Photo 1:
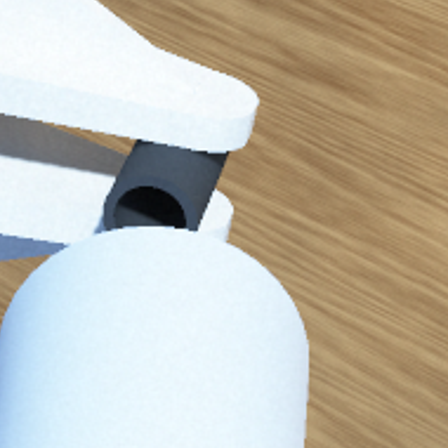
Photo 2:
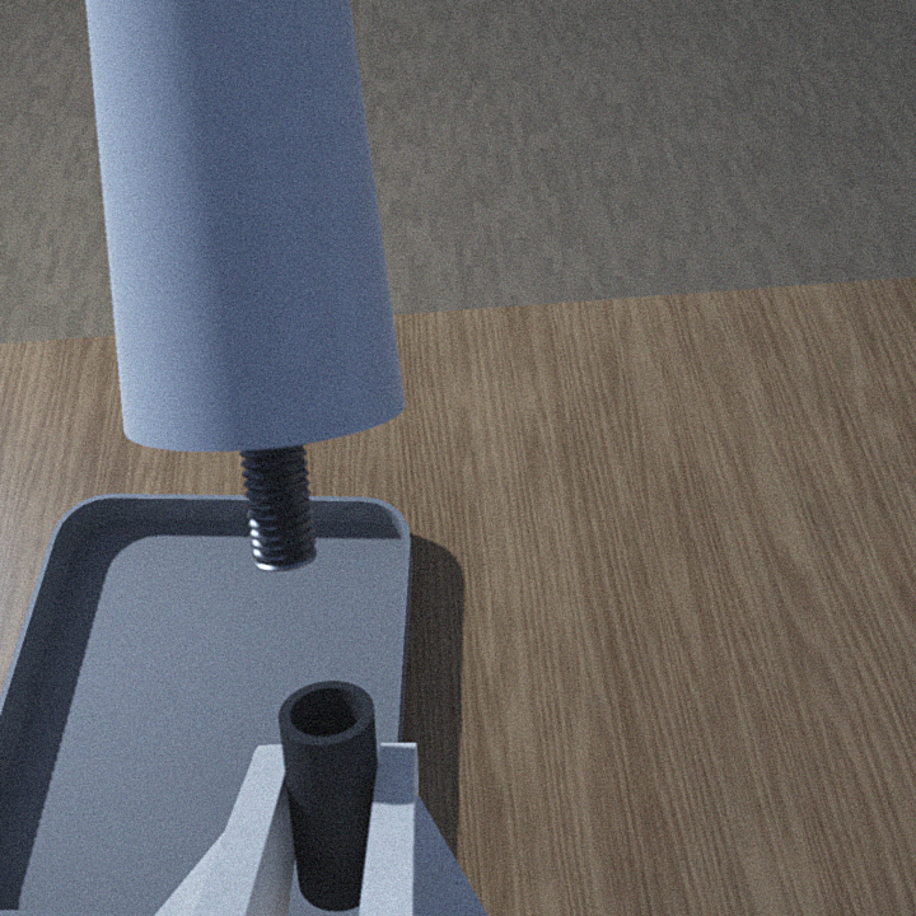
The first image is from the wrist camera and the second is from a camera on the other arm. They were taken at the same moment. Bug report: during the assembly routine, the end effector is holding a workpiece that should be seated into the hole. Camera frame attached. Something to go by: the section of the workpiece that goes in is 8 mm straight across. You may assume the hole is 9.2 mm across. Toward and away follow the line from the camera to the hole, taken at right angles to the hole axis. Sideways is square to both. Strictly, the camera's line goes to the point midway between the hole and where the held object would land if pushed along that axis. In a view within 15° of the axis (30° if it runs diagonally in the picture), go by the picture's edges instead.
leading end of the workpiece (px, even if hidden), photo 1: (162, 276)
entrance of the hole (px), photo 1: (149, 219)
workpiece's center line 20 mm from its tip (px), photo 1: (153, 371)
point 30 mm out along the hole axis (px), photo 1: (91, 344)
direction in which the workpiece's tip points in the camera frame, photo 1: [-0.05, -0.44, 0.90]
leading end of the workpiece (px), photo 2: (285, 560)
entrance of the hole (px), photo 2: (326, 711)
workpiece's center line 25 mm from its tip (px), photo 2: (262, 359)
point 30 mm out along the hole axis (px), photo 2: (307, 503)
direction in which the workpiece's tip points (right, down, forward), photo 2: [0.05, 0.96, 0.28]
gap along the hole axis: 19.5 mm
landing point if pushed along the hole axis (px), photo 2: (299, 686)
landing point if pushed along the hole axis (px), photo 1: (195, 200)

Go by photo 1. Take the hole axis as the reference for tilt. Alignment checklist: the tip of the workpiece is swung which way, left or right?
left

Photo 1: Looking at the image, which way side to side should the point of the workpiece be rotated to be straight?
Right

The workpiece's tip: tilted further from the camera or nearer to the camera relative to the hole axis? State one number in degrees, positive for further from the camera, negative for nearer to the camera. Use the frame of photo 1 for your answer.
4

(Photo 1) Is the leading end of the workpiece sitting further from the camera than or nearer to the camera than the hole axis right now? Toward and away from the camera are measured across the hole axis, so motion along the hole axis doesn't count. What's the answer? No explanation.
nearer

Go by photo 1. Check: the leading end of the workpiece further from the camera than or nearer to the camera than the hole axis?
nearer

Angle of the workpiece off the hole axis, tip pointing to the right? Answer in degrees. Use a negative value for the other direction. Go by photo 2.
0
